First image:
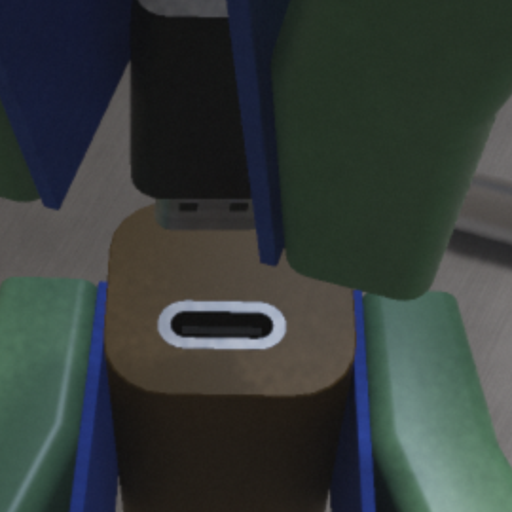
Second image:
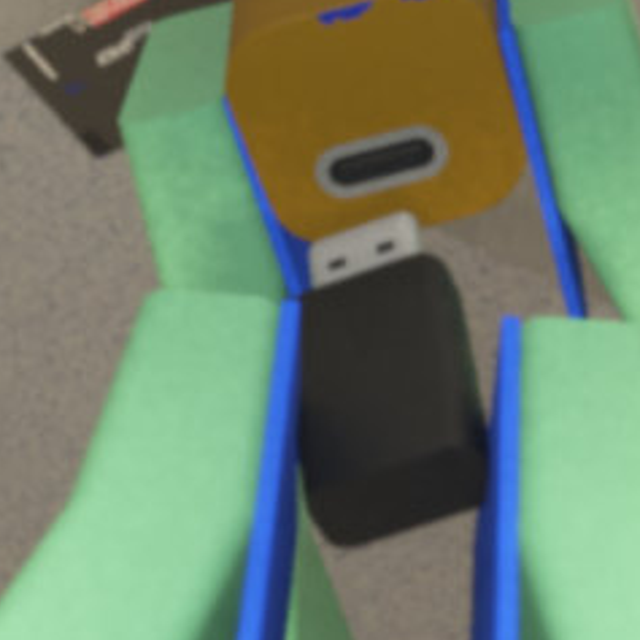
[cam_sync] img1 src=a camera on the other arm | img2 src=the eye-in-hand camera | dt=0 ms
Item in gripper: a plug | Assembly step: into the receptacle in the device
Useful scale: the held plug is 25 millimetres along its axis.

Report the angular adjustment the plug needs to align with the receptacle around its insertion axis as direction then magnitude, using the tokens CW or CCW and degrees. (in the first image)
CW 4
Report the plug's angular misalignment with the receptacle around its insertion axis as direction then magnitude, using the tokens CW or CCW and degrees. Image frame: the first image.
CCW 4
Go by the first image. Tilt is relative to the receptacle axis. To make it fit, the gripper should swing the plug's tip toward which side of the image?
Right
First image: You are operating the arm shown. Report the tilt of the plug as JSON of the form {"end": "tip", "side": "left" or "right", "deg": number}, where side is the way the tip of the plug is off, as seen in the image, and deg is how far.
{"end": "tip", "side": "left", "deg": 3}
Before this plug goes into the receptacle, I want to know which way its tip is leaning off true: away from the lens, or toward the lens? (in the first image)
Away from the lens
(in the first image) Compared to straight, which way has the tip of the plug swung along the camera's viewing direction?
Away from the camera
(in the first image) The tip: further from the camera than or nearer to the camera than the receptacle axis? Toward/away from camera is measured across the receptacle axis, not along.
Further
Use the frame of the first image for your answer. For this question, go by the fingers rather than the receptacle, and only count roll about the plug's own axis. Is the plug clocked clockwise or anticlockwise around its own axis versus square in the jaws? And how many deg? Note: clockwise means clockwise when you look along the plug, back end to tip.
Anticlockwise, 23 deg
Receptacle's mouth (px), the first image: (222, 325)
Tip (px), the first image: (209, 217)
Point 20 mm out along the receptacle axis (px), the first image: (226, 156)
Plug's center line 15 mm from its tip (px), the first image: (224, 89)
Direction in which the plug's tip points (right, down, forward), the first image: [-0.11, 0.42, 0.90]
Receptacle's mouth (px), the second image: (381, 162)
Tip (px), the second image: (363, 237)
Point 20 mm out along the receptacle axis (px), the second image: (385, 318)
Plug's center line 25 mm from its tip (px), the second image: (401, 496)
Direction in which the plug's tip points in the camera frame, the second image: [-0.13, -0.74, 0.66]
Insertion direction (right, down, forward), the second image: [-0.04, -0.67, 0.74]
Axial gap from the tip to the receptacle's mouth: 11.8 mm
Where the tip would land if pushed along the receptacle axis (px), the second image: (362, 149)
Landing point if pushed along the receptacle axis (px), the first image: (208, 310)
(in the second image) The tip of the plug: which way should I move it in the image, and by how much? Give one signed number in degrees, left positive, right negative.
-5°
